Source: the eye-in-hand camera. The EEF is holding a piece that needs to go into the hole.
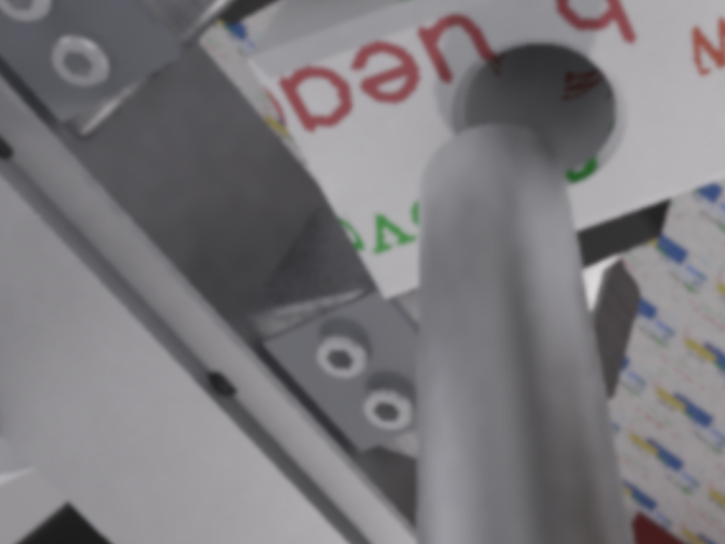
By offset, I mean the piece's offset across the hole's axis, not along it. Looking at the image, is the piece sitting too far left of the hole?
Yes

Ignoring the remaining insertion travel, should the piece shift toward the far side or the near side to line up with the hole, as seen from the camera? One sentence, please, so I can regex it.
It should shift toward the near side.

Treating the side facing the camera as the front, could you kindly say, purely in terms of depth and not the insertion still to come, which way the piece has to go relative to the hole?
Toward the front

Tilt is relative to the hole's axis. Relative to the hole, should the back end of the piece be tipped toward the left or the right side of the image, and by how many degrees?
Toward the left side, 9 degrees
